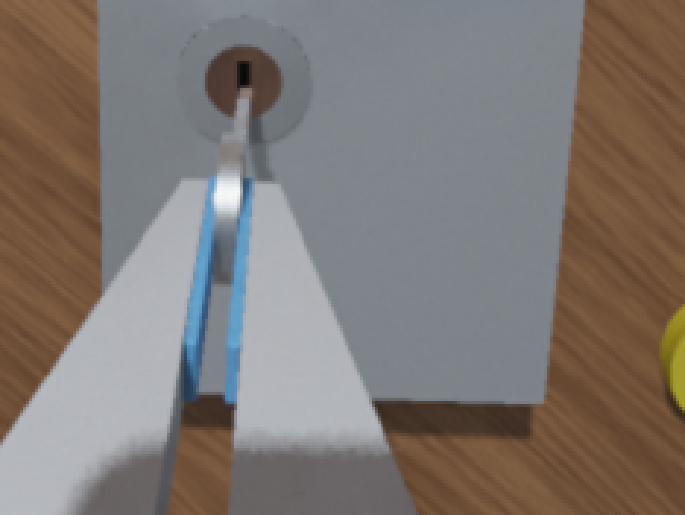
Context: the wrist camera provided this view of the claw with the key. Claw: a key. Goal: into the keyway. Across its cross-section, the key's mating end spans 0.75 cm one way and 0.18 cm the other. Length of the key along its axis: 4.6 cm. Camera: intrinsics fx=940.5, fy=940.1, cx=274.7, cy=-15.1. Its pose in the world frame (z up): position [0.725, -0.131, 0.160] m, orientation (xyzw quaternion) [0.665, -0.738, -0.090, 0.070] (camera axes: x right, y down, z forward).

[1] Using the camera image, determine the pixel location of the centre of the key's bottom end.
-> [245, 93]

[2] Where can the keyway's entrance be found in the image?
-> [243, 82]

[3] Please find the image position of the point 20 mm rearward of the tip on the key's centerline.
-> [238, 149]

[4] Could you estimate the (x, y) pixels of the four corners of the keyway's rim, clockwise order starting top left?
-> [237, 60], [249, 61], [249, 103], [236, 103]

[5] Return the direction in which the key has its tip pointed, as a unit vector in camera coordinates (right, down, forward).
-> [0.02, -0.30, 0.95]

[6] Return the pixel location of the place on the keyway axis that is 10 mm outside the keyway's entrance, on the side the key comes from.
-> [240, 102]

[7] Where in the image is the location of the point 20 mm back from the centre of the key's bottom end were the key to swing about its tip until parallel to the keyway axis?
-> [239, 139]

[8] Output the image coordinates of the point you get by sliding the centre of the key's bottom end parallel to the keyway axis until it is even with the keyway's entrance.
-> [246, 84]

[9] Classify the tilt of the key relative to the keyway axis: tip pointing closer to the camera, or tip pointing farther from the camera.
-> Closer

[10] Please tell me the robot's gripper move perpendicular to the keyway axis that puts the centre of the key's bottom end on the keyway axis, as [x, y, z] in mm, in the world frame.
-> [0.5, 0.6, 0.0]

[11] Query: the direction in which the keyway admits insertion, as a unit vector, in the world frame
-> [0.00, 0.00, -1.00]

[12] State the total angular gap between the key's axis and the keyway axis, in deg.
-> 4
